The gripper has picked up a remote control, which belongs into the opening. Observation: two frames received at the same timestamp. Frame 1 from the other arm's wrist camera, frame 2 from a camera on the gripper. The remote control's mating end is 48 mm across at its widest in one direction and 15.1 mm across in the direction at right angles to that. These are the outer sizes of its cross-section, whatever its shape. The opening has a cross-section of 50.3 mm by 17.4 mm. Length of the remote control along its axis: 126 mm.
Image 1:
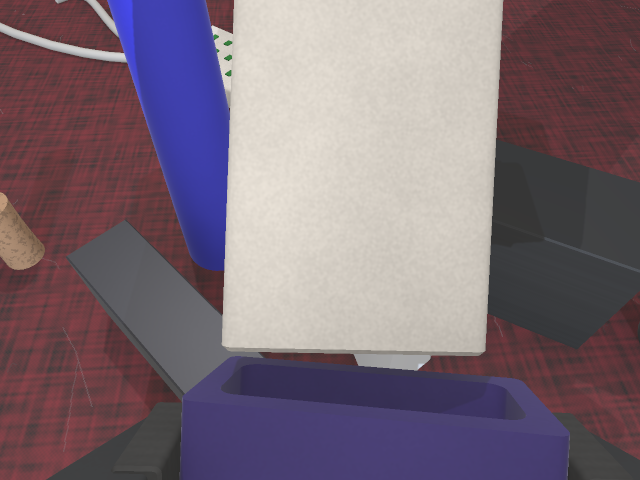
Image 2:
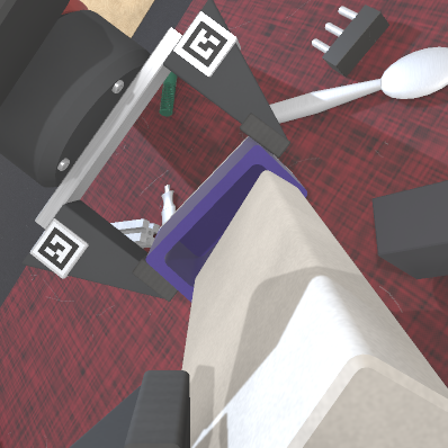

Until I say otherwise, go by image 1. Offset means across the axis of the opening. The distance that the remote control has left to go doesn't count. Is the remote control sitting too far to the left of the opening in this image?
Yes

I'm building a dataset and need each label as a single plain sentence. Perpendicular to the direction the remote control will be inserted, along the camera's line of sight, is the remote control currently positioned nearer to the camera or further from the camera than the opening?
It is positioned further from the camera.
